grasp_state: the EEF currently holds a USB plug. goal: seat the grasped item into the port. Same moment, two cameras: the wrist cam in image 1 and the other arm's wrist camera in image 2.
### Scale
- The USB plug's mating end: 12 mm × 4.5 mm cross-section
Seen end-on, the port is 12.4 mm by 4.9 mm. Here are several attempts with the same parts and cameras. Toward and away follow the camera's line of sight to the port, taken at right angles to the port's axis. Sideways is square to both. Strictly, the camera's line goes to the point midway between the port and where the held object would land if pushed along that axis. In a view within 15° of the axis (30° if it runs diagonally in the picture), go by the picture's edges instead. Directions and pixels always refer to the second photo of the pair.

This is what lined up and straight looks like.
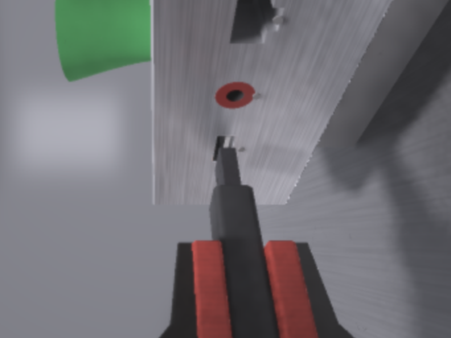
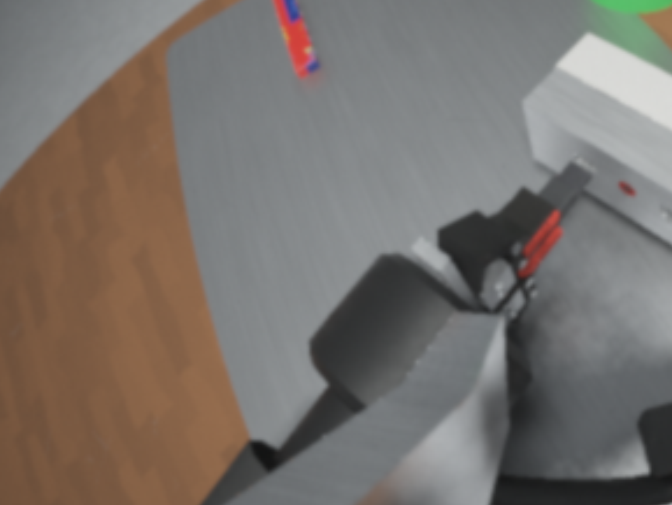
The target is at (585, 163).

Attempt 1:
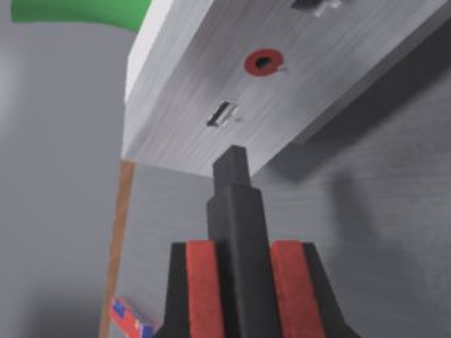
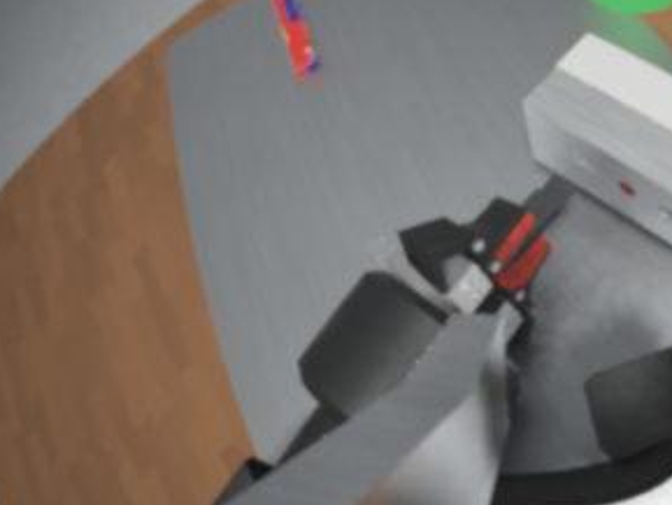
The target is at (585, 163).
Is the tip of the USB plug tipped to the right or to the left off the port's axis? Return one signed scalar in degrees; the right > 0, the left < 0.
2.1
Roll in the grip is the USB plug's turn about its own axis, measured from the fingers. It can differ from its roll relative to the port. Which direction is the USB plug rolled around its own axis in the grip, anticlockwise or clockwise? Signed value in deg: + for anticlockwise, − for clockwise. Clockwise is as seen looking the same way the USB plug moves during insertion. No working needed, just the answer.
-19.2
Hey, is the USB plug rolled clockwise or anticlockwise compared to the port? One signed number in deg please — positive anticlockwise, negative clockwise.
0.4
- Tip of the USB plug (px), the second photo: (566, 181)
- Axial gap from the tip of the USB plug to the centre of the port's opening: 11.7 mm

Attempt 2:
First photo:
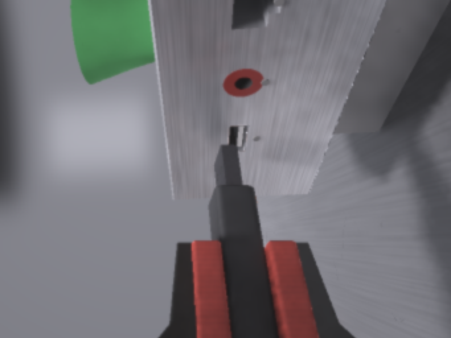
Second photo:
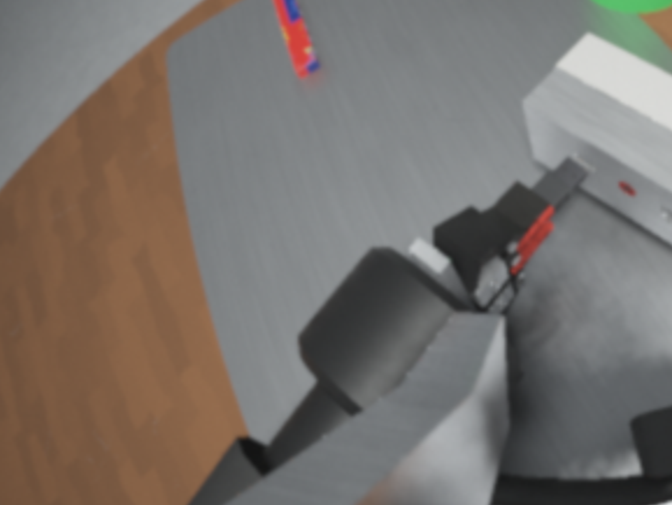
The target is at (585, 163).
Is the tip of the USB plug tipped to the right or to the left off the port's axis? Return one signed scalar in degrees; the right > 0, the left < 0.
4.7
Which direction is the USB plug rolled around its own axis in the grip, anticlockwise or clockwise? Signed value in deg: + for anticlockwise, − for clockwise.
-2.0
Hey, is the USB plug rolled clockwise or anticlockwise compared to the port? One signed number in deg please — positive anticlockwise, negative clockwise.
-7.2
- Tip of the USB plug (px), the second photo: (578, 166)
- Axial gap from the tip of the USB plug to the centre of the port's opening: 4.8 mm

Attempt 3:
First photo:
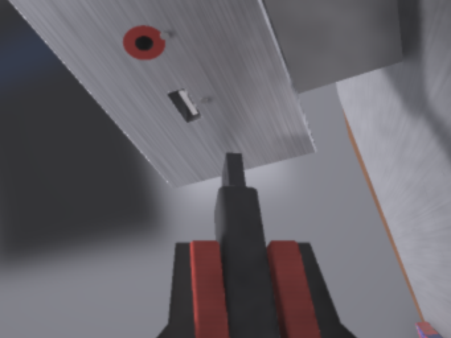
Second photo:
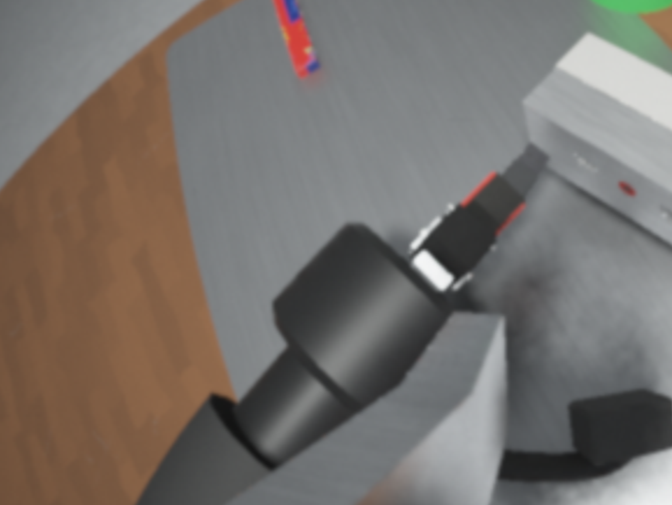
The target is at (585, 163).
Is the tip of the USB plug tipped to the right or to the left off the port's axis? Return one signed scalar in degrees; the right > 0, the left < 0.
-4.3
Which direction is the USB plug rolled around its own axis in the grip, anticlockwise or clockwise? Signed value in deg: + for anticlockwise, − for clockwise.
-0.2
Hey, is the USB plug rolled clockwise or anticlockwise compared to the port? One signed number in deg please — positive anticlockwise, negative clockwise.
-27.4
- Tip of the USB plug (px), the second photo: (539, 150)
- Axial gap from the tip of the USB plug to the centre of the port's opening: 4.9 mm

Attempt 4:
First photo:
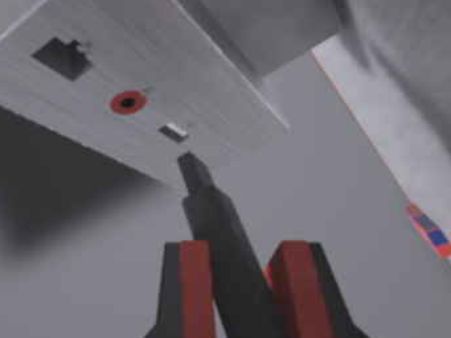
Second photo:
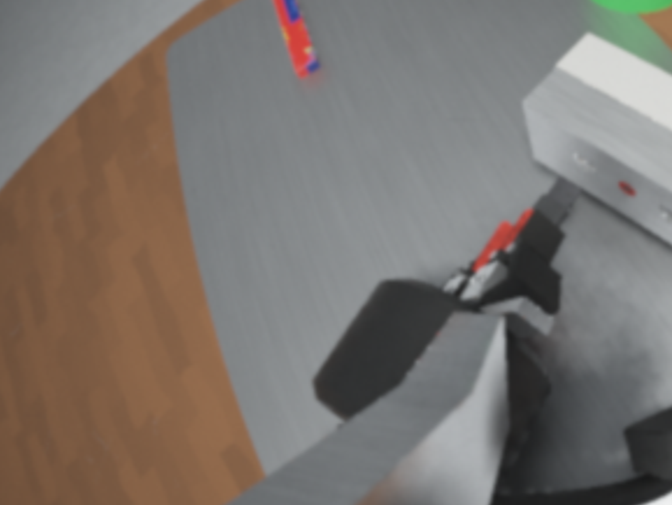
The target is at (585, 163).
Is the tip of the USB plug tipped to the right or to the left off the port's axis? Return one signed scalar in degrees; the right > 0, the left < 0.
-3.0
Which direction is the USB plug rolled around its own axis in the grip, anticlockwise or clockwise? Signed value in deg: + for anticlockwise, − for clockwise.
31.2
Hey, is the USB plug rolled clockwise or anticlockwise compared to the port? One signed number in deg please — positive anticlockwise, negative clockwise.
-5.0
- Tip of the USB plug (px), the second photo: (571, 184)
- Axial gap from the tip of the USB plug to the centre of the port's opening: 11.4 mm
